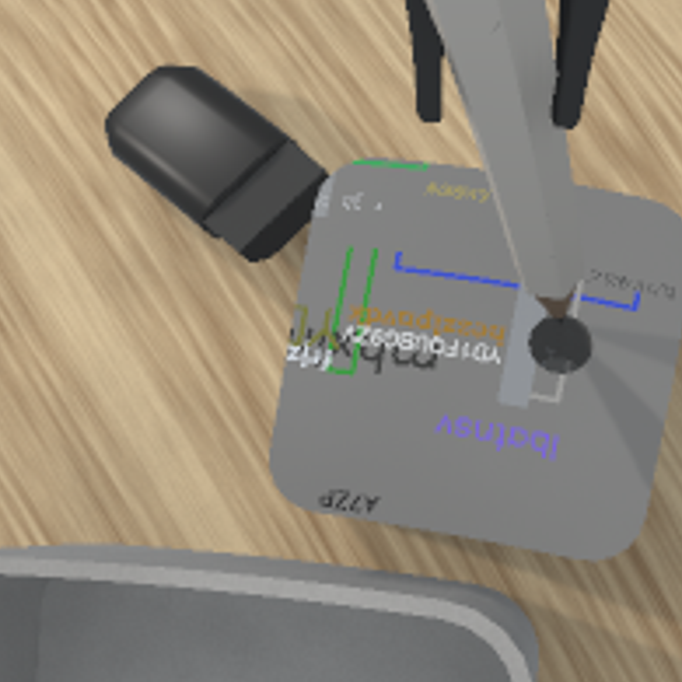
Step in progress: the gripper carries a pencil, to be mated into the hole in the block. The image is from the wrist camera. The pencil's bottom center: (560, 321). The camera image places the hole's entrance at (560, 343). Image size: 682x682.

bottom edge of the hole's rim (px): (560, 373)
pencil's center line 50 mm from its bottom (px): (529, 178)
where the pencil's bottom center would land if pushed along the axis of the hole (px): (560, 323)
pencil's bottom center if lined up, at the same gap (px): (560, 341)

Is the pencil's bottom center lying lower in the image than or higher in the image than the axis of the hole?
higher

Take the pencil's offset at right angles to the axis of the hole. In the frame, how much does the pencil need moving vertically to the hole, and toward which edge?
3 mm, toward the bottom edge

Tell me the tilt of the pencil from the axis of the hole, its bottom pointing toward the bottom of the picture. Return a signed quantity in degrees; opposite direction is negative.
+6

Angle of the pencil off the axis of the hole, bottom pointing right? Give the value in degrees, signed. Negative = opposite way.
+4

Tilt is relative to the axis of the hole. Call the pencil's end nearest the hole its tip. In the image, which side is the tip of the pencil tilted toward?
Right
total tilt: 7°
